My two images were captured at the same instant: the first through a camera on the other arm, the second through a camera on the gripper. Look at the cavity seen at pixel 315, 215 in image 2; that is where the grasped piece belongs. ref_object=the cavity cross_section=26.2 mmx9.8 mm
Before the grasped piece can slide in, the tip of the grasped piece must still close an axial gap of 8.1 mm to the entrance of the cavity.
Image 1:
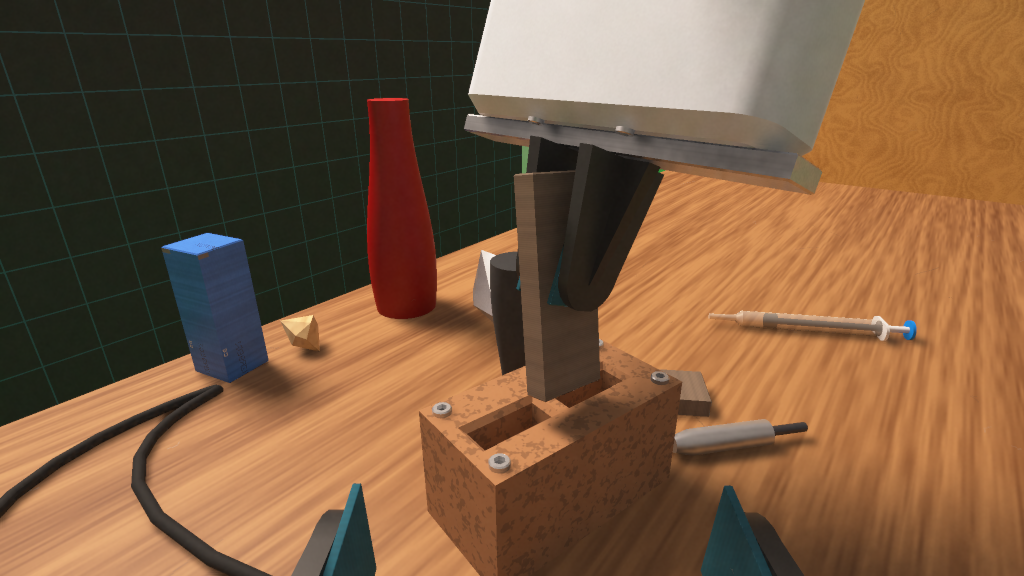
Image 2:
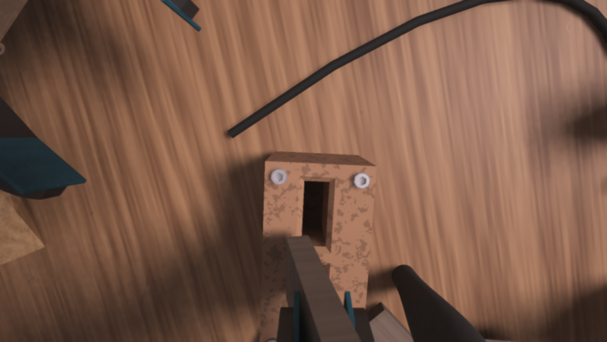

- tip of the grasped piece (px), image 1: (564, 387)
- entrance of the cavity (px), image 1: (510, 420)
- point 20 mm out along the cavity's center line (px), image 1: (509, 365)
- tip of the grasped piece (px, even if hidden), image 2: (296, 266)
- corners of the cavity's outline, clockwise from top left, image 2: (304, 181), (329, 182), (326, 248), (301, 247)
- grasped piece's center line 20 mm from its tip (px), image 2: (308, 299)
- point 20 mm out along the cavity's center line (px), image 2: (317, 232)
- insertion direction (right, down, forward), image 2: [0.00, -0.15, 0.99]
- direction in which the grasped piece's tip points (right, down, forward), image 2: [-0.19, -0.23, 0.95]
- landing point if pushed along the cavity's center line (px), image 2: (297, 257)
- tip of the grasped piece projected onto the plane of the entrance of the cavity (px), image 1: (564, 409)
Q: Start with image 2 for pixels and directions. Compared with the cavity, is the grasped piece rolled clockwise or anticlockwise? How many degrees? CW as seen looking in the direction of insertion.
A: anticlockwise, 3 deg
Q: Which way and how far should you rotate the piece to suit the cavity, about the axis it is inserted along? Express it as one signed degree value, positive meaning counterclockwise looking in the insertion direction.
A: -3°
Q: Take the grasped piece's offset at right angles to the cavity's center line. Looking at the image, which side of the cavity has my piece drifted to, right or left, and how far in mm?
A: Left, 7.3 mm
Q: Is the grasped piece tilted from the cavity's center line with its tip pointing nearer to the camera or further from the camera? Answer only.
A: nearer
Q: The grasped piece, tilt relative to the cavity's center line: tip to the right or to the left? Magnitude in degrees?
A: left, 11 deg
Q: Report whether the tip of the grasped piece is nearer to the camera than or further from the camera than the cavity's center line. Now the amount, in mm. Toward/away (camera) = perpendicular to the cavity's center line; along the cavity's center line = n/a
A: further, 16.9 mm
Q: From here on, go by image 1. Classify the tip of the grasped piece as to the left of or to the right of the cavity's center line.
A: right
